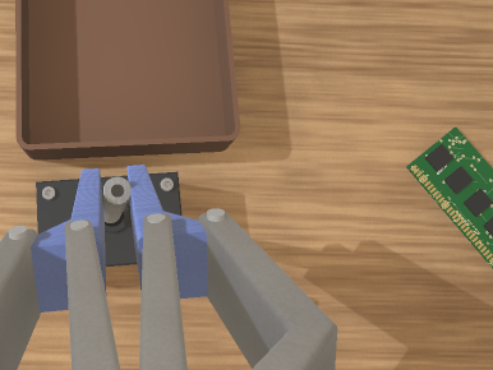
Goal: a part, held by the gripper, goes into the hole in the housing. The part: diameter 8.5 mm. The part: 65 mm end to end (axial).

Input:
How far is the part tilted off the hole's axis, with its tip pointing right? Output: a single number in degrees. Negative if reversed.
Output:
-3

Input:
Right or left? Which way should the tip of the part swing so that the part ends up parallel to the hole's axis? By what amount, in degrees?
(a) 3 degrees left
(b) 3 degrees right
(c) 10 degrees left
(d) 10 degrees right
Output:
b

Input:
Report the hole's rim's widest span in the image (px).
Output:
23 px

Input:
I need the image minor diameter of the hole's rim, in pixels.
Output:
23 px

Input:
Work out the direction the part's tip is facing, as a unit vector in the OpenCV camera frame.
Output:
[-0.09, 0.22, 0.97]

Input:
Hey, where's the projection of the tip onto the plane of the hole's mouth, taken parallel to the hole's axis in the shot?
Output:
(110, 214)

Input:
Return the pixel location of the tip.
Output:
(110, 212)

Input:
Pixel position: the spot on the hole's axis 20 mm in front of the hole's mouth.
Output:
(111, 209)

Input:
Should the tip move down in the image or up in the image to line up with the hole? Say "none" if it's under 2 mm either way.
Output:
none

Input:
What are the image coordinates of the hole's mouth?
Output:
(112, 214)

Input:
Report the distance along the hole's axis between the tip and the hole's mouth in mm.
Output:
Can't tell exactly when looking along the axis: about 0 to 12 mm. A side view would help.

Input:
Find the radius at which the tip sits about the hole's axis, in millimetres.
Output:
1 mm
